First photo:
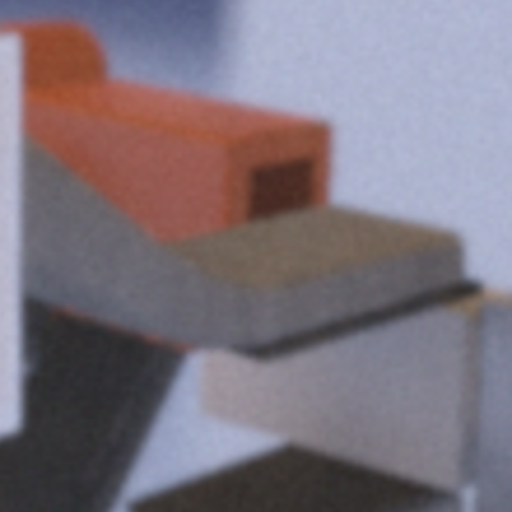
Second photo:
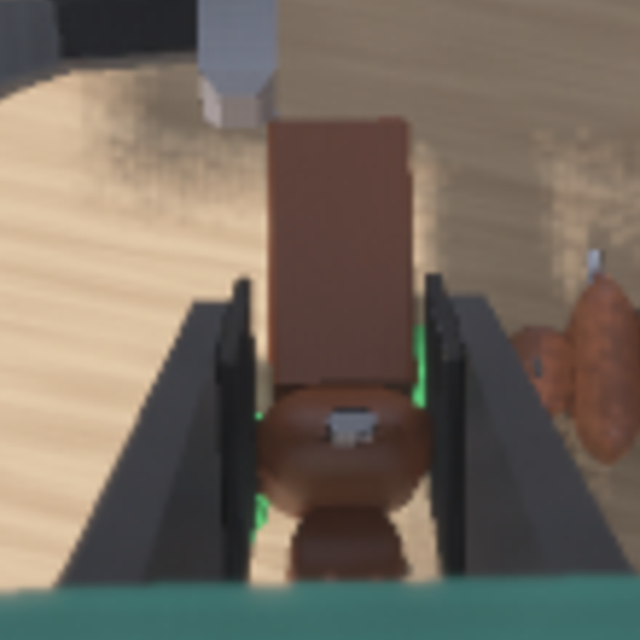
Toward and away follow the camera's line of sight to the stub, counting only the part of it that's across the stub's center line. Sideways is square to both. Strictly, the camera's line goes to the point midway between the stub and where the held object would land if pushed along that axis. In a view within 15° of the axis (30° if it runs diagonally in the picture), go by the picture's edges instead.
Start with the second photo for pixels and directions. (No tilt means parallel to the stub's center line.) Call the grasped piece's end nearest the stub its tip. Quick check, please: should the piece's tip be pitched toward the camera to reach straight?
No
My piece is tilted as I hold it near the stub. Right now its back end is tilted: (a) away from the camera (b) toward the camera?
a
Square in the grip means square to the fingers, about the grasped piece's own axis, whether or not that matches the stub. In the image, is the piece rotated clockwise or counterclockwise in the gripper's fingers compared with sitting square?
clockwise
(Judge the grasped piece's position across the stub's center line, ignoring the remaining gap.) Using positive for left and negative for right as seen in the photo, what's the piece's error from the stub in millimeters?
-8.4 mm
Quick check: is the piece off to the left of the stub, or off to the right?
It's off to the right.
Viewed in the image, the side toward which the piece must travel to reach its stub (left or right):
Left
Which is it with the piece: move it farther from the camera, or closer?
Move it closer to the camera, 4.2 mm.
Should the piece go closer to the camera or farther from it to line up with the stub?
Closer
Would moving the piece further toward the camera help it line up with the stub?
Yes
